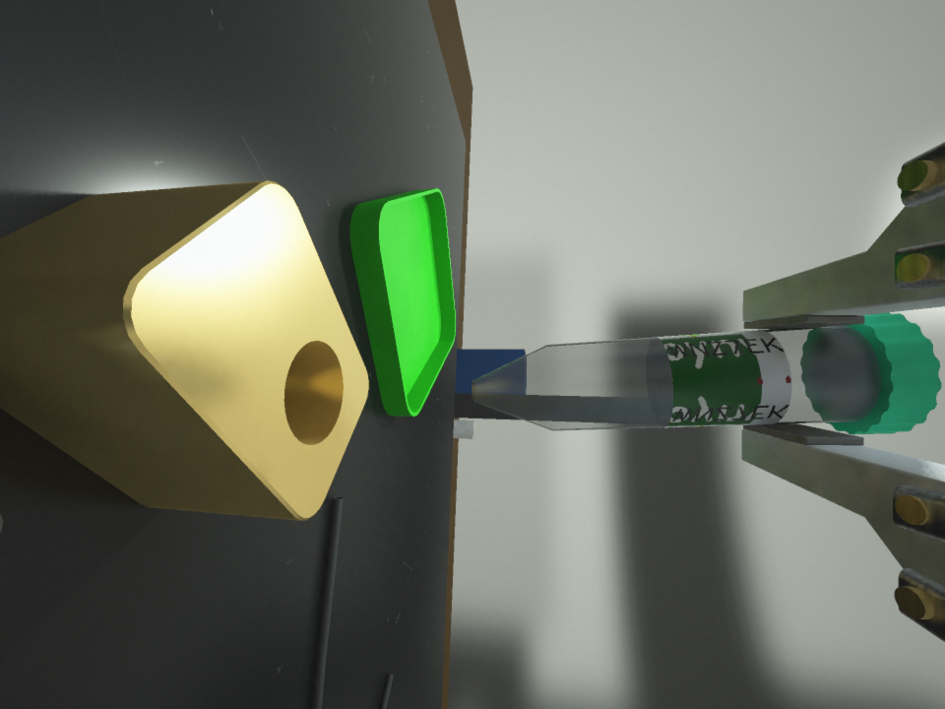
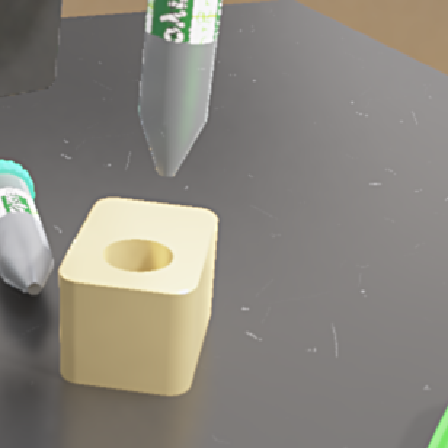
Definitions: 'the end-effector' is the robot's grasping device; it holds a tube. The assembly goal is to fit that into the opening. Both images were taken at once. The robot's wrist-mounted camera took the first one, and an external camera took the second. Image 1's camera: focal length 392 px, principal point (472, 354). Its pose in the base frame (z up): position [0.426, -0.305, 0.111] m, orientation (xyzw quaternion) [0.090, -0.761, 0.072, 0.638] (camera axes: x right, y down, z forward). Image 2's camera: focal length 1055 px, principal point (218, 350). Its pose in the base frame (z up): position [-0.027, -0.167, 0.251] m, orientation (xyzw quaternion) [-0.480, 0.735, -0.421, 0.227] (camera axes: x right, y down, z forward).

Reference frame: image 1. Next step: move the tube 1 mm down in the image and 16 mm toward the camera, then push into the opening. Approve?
No. Tilt the tube's tail end 4° down in the image, pivoting on its tip. Then make that move, and slide it straight in.
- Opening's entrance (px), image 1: (317, 392)
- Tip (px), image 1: (473, 391)
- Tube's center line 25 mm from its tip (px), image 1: (557, 386)
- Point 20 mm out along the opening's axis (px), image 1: (384, 394)
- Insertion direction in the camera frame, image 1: [-0.98, -0.01, 0.17]
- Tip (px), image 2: (166, 173)
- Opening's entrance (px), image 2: (138, 255)
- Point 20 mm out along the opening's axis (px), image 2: (139, 210)
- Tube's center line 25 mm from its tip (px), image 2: (173, 109)
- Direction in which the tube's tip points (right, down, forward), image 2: [-0.13, 0.86, 0.50]
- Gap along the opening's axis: 42 mm
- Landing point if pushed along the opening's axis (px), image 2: (161, 271)
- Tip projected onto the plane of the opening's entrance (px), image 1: (345, 388)

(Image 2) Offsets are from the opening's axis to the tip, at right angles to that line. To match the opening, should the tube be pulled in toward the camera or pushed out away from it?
Pushed out

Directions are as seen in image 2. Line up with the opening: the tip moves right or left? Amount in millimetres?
10 mm left

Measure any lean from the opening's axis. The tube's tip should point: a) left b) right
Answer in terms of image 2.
b

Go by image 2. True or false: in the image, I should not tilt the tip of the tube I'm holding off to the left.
True
